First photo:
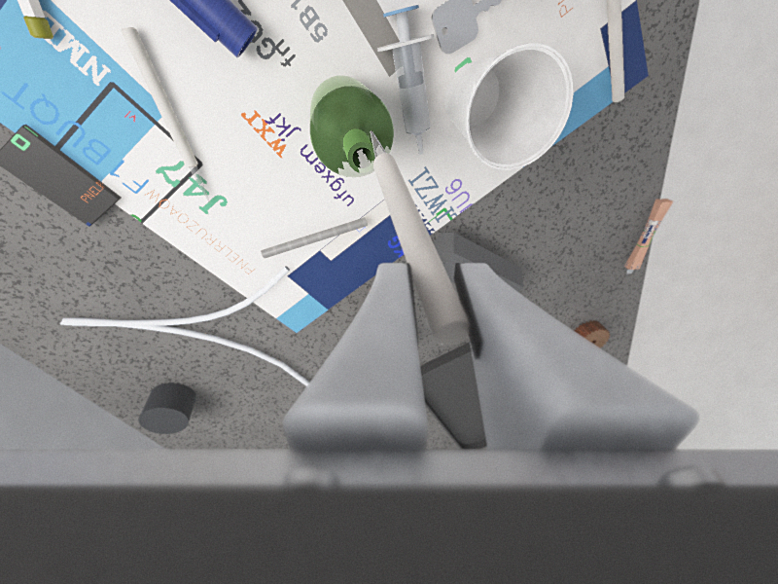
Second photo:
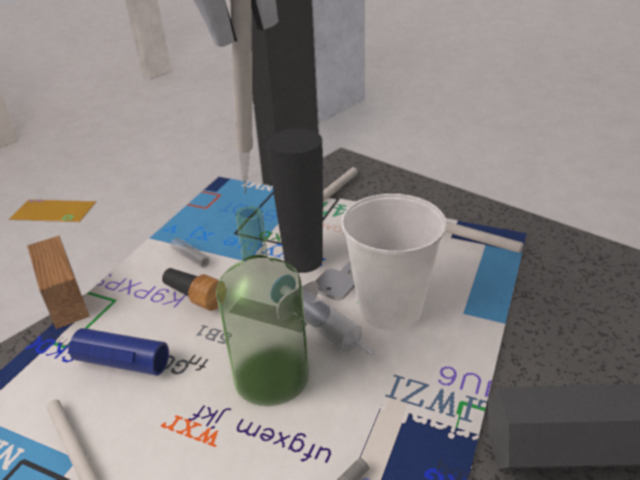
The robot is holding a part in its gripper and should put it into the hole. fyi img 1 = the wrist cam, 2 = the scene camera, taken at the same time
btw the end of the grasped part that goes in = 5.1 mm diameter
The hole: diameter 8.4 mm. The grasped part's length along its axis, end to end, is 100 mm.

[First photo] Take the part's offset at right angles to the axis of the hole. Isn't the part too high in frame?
Yes

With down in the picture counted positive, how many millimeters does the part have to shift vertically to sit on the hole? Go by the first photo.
10.6 mm

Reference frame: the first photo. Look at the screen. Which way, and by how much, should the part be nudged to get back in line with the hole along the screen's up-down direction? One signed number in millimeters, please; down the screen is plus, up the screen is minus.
+10.6 mm

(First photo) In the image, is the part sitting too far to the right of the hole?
Yes

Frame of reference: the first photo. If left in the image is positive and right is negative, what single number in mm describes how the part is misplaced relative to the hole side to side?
-3.5 mm

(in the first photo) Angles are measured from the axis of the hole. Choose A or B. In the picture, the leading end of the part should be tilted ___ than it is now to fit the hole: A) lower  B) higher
A

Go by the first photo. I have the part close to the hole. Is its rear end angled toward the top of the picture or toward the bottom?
Bottom

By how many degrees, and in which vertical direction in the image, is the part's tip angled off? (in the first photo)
11° up
